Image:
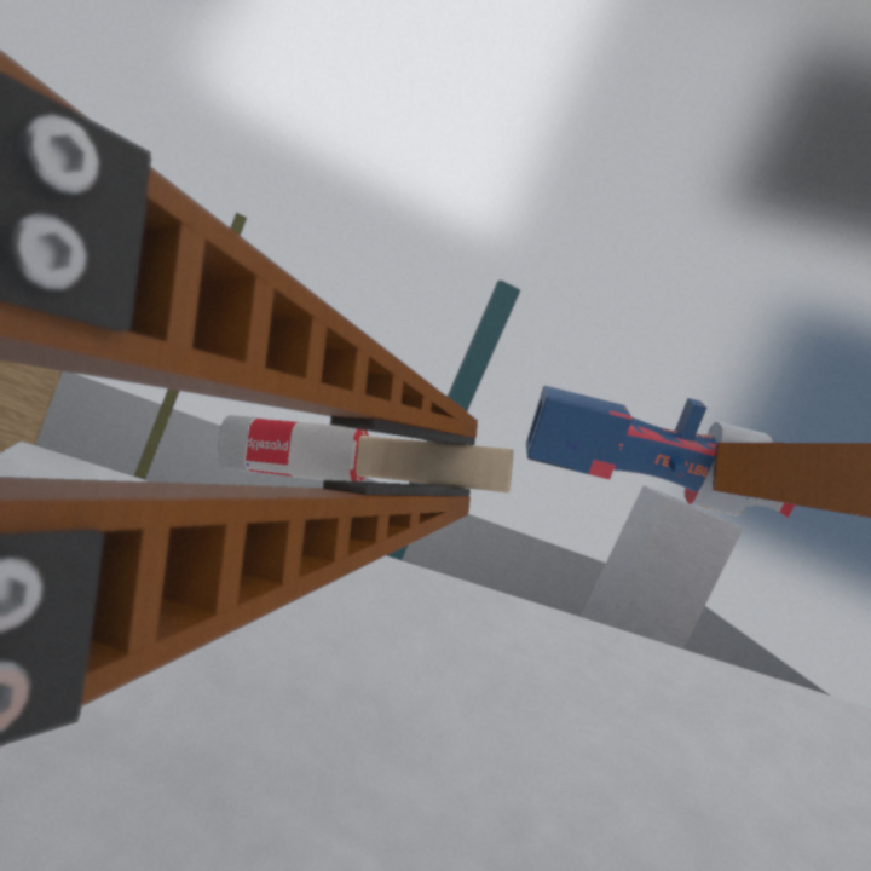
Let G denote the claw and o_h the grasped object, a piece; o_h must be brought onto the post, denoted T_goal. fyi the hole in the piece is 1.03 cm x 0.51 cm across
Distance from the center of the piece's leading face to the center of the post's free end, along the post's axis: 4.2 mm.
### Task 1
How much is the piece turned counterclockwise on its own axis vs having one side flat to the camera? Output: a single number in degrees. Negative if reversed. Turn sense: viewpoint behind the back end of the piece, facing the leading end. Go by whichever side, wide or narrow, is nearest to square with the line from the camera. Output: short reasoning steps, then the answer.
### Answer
Across its leading end, its midline runs from (525, 452) to (545, 390)
Square to the camera, that would run from (526, 454) to (543, 388)
So it's rolled about 18° counterclockwise
Final answer: 18

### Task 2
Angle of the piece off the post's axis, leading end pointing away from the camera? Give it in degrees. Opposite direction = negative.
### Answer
-19

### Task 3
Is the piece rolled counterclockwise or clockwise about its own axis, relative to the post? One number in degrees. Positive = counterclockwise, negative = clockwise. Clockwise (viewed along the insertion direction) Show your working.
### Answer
Across its leading end, its midline runs from (525, 452) to (545, 390)
Matched to the post, that would run from (527, 454) to (543, 388)
So it's rolled about 23° counterclockwise
Final answer: 23

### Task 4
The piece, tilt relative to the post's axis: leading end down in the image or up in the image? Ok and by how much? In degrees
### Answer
up, 9 deg

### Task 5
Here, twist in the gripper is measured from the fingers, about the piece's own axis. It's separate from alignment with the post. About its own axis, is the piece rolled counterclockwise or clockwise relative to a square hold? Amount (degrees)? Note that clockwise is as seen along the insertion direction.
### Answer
counterclockwise, 21 deg
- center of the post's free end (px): (510, 471)
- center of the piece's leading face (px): (535, 421)
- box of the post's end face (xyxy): [506, 449, 513, 493]
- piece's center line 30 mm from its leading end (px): (669, 455)
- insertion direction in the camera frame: [-0.94, -0.08, 0.33]
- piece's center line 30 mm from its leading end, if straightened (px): (683, 432)
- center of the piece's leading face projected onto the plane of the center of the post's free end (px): (516, 420)
